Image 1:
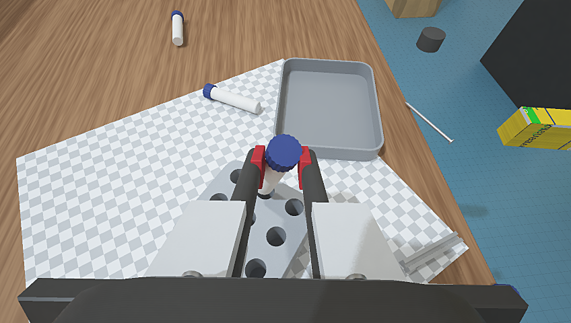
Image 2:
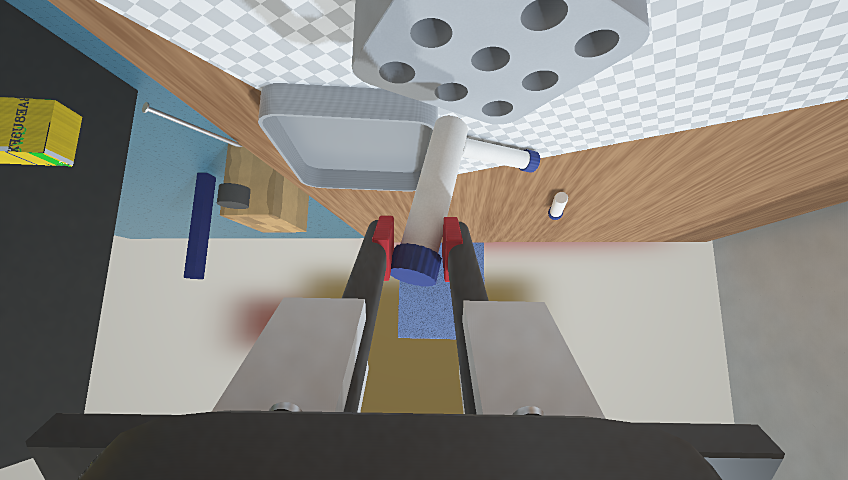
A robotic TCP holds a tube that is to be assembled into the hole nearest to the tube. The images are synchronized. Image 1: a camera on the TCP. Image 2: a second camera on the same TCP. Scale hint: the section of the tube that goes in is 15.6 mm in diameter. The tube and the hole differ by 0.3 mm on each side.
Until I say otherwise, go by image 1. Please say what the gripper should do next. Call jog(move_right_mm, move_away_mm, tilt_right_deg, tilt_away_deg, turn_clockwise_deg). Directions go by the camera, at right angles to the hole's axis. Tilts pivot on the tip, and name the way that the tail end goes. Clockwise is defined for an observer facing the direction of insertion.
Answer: jog(0.8, 4.9, -11, 14, 0)
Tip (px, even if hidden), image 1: [264, 185]
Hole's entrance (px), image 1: [265, 191]
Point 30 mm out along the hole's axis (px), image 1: [263, 174]
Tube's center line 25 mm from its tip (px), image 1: [269, 176]
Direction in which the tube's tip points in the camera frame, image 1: [-0.23, 0.34, 0.91]
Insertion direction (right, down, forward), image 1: [-0.01, 0.54, 0.84]
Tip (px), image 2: [451, 125]
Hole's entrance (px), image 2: [451, 92]
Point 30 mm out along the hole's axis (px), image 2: [450, 150]
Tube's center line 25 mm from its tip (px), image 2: [440, 170]
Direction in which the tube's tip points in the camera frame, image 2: [0.23, -0.90, 0.38]
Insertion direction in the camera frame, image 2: [0.02, -0.98, 0.18]
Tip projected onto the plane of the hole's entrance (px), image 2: [451, 86]
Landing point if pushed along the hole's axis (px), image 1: [265, 196]
